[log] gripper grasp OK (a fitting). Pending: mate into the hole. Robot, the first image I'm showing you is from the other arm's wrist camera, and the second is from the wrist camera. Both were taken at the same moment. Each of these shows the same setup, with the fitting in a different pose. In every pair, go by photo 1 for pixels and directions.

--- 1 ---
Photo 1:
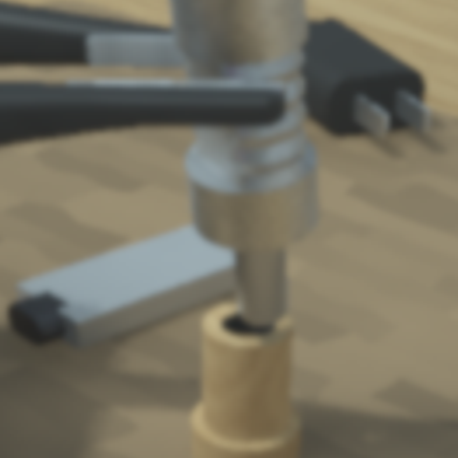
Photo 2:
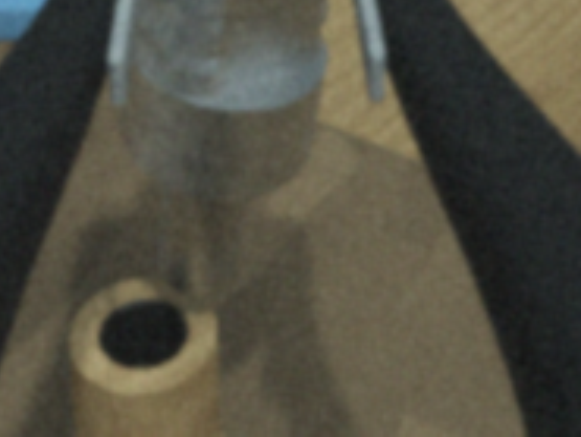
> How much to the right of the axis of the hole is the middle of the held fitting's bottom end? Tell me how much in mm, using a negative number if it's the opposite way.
3
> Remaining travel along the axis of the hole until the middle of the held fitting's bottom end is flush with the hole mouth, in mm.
5 mm

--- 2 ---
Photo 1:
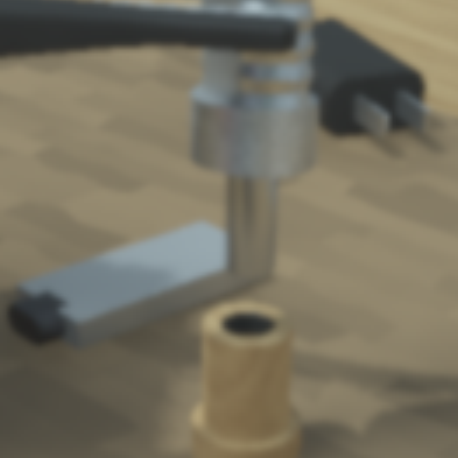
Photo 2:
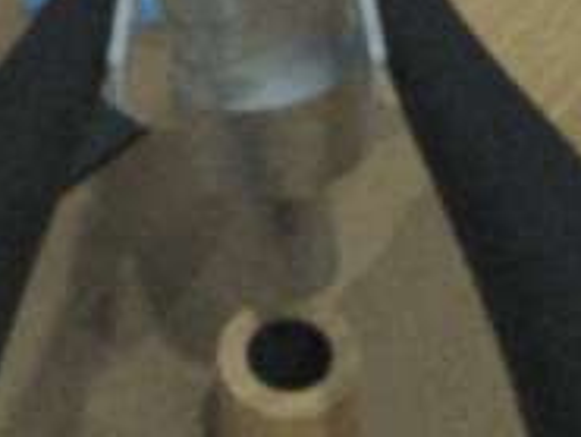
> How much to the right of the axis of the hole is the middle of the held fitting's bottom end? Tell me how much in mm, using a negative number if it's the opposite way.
0
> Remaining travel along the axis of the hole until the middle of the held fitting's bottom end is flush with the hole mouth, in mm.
10 mm

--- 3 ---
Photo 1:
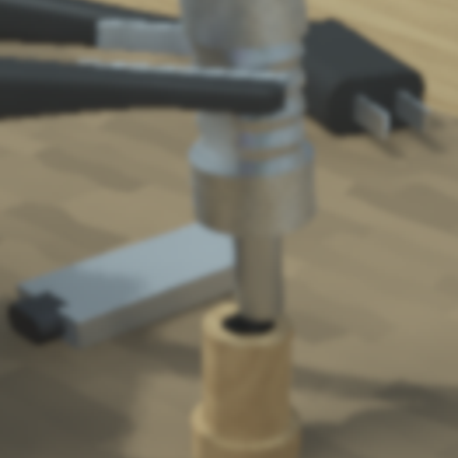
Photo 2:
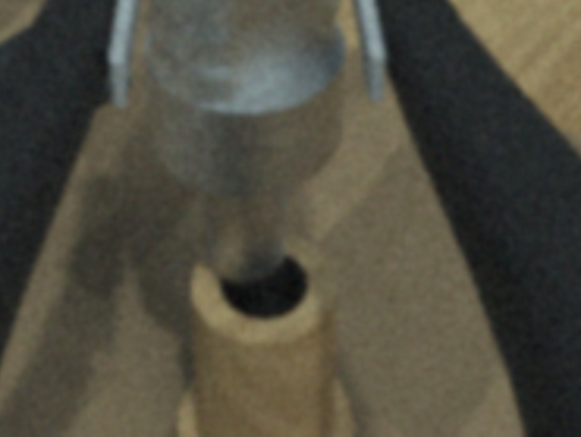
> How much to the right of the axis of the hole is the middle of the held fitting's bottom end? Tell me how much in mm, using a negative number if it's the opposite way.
2
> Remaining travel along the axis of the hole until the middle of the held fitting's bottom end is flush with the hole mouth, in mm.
2 mm

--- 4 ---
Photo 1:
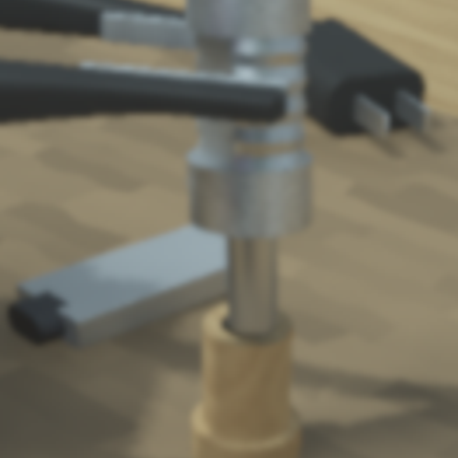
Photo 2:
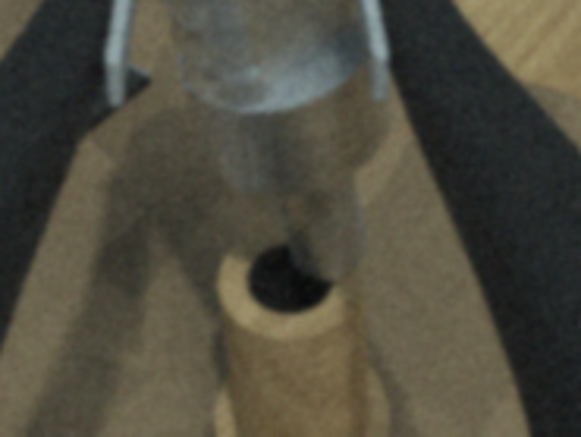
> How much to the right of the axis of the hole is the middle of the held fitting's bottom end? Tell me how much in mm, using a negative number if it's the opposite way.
1
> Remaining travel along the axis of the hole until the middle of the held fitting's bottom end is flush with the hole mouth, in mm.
2 mm
